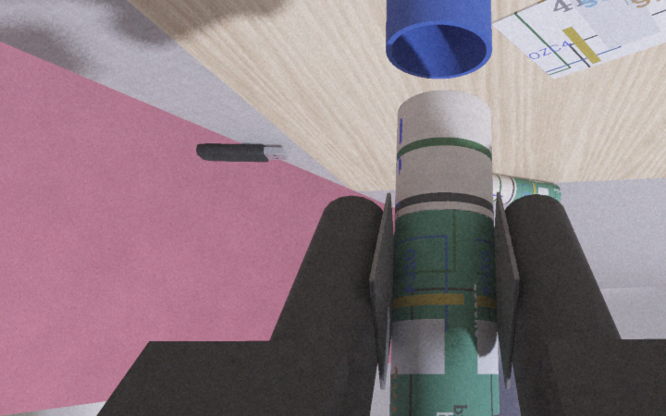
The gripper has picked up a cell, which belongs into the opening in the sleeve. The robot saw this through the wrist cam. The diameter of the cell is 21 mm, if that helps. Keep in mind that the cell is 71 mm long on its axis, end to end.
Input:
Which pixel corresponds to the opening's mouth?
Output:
[438, 53]
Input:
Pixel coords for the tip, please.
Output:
[444, 114]
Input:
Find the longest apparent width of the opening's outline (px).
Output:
95 px
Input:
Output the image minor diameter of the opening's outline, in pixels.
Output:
52 px
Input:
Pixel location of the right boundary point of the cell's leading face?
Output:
[490, 114]
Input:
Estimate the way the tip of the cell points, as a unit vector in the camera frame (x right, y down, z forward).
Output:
[0.00, -0.96, 0.27]
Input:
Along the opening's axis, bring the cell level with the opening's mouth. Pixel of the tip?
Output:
[443, 50]
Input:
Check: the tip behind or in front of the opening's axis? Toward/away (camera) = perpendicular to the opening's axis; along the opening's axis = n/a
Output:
In front
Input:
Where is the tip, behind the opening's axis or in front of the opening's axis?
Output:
In front
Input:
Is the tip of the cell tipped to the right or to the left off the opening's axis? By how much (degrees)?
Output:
Right, 0.4°
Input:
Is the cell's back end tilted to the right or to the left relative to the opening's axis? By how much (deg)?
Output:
Left, 0.4°
